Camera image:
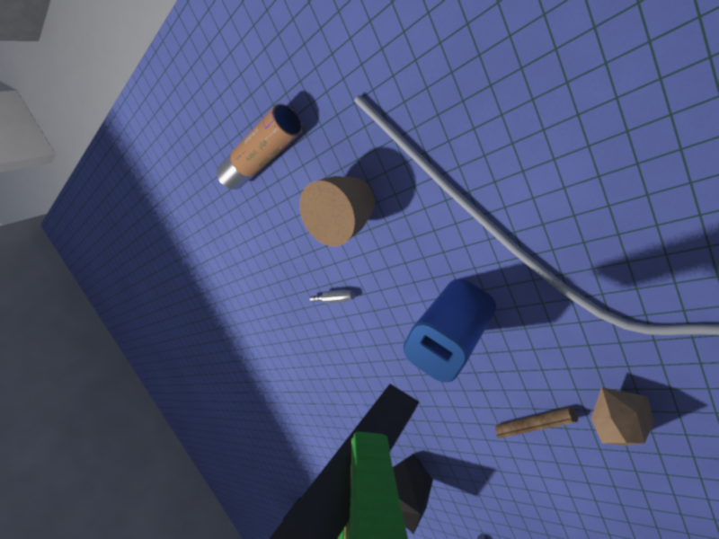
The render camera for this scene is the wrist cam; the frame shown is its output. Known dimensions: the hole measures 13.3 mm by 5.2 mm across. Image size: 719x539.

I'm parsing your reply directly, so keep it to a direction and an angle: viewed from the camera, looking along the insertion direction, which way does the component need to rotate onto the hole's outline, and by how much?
clockwise 5°
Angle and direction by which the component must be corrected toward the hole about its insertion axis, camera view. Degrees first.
5° clockwise
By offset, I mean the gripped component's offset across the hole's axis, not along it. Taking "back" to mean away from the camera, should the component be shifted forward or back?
forward
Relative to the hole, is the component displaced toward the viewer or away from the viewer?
Away from the viewer
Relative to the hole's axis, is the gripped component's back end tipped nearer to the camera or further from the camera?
nearer
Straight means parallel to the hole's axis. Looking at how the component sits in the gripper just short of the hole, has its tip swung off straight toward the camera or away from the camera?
Its tip has swung 11° away from the camera.
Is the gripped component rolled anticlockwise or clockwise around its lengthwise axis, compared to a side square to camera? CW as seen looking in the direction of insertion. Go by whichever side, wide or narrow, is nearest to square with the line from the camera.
anticlockwise
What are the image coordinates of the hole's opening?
(436, 348)
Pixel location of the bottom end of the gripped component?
(402, 396)
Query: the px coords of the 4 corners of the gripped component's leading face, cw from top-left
(389, 383), (419, 401), (415, 410), (386, 391)
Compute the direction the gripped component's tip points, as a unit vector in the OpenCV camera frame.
[0.47, -0.27, 0.84]
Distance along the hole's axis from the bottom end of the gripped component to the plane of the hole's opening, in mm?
29.9 mm
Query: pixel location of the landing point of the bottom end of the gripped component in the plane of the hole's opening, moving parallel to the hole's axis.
(434, 350)
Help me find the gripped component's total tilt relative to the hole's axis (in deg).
11
